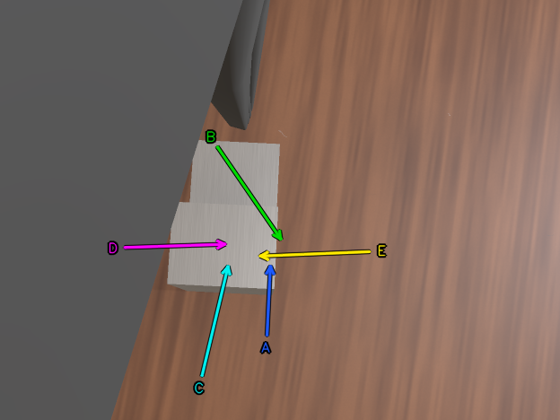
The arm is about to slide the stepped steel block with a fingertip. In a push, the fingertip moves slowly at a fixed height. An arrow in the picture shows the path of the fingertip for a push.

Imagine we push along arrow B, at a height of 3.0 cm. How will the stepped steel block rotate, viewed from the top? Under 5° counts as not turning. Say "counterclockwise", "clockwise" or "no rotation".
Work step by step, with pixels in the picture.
The push goes from [217, 147] to [280, 238].
In the picture, it goes mostly down.
The center of mass is at [229, 238].
The push's line passes right of the center of mass.
Pushing down, right of the center of mass, turns it clockwise.
Answer: clockwise
